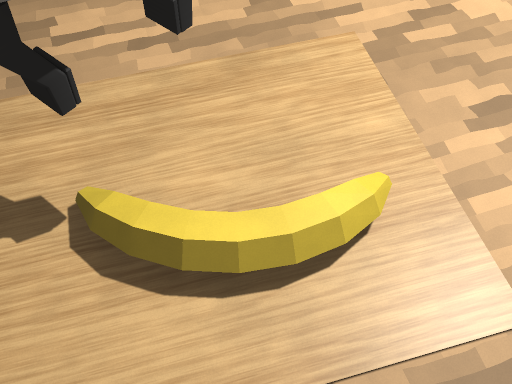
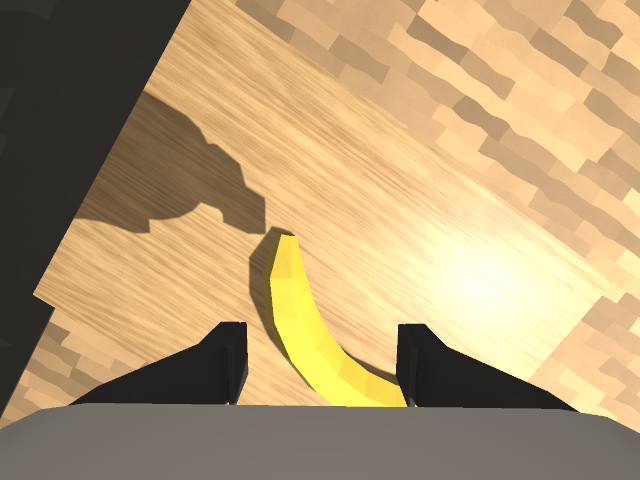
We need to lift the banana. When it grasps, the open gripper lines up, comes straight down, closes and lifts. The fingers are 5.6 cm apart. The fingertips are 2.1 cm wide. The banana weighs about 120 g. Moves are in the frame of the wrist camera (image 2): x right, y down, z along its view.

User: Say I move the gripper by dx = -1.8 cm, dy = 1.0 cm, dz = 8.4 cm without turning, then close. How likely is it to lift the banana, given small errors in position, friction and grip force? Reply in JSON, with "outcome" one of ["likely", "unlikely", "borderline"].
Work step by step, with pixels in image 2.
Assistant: Open fingertips: (249, 319) and (337, 320)
Their height above the table: 2.5 cm
Way in: clear.
The fingers overlap it by 0.5 cm from their tips.
They meet a corner or a slope.
That's too steep for friction to hold.
Answer: {"outcome": "unlikely"}
